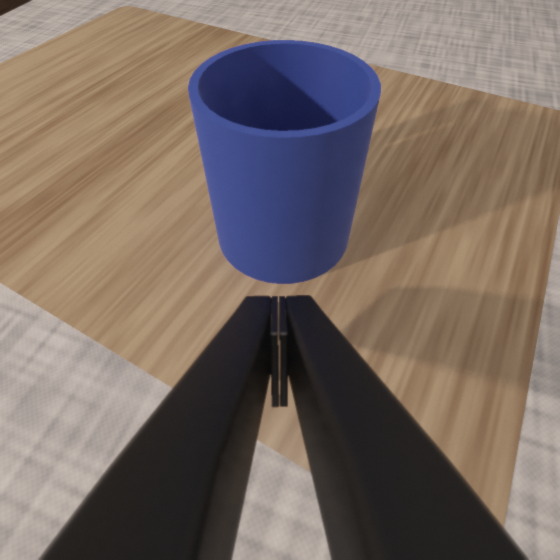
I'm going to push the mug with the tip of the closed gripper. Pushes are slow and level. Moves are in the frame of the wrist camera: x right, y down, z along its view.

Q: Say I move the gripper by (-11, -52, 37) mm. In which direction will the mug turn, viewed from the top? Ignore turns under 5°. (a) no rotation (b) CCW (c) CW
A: c
